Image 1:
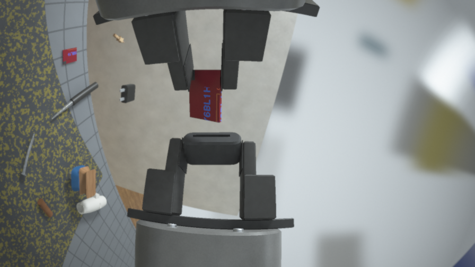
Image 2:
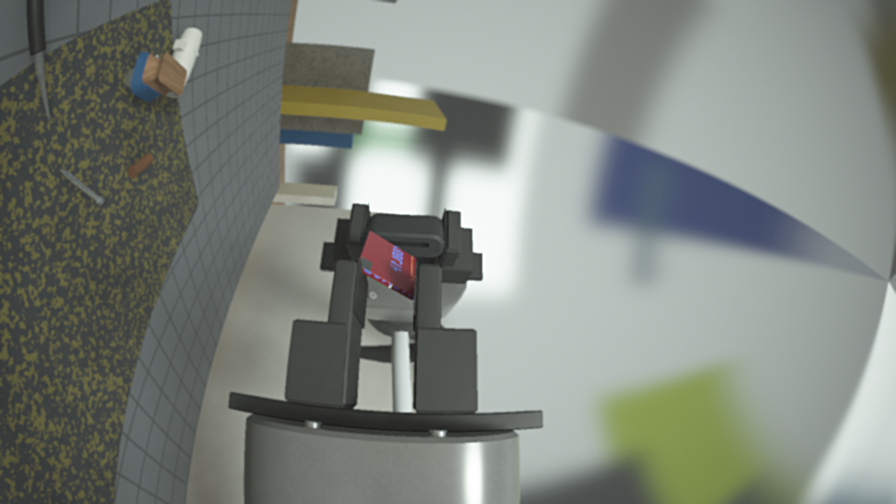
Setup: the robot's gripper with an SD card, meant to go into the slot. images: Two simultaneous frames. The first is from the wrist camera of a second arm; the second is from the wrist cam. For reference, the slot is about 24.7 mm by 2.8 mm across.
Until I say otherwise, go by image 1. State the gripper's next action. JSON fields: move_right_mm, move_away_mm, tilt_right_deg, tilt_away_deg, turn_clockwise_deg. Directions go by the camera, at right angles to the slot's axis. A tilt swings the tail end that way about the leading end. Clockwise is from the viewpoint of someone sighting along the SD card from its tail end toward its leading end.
{"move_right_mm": 3.6, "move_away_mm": -5.6, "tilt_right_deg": -2, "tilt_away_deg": -12, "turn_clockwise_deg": -32}

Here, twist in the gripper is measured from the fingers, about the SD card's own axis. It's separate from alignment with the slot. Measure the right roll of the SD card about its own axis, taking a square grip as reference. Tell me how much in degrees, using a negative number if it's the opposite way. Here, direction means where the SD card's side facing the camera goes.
-31.4
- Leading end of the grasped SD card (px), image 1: [204, 119]
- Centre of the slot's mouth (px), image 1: [211, 135]
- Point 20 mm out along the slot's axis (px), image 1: [209, 107]
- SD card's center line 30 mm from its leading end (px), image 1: [204, 72]
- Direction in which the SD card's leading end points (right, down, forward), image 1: [-0.04, 0.94, 0.35]
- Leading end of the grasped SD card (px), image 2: [392, 246]
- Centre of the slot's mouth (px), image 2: [402, 244]
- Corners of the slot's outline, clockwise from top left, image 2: [376, 240], [429, 242], [428, 247], [376, 245]
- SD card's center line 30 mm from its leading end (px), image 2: [386, 280]
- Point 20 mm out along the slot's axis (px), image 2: [399, 272]
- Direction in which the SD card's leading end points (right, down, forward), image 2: [-0.08, -0.43, 0.90]
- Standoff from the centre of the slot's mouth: 0.009 m
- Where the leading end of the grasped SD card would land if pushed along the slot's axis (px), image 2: [393, 234]
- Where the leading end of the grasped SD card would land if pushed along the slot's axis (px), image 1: [205, 131]

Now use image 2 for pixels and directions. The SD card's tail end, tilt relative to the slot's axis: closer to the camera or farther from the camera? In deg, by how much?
Closer, 12.7 deg

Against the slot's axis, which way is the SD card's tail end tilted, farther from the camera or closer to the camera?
Closer
